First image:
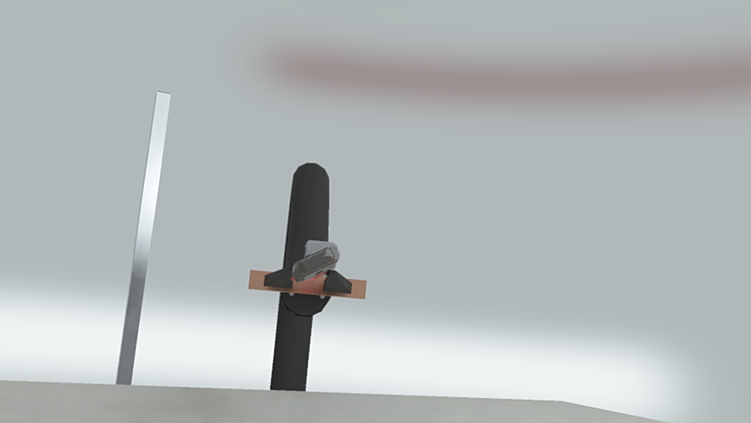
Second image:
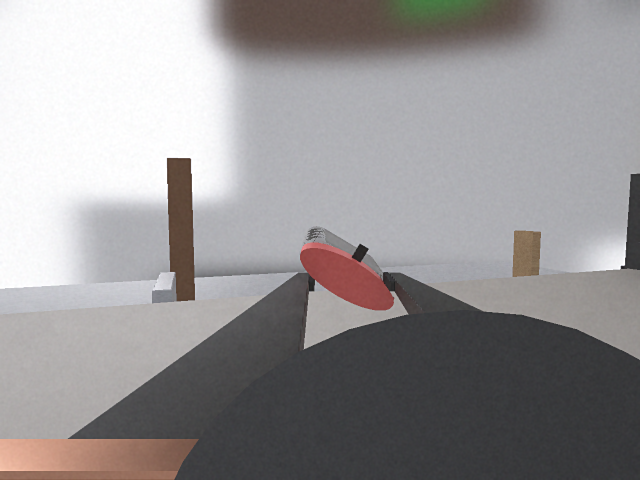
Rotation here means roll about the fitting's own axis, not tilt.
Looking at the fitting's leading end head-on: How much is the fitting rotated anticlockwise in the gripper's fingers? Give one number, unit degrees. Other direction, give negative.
31
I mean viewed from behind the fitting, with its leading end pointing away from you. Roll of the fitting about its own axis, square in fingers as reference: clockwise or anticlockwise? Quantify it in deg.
31° clockwise
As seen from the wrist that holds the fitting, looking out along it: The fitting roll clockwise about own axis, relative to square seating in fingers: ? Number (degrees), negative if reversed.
31
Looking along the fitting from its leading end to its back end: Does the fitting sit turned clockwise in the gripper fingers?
No
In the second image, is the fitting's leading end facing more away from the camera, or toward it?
Away
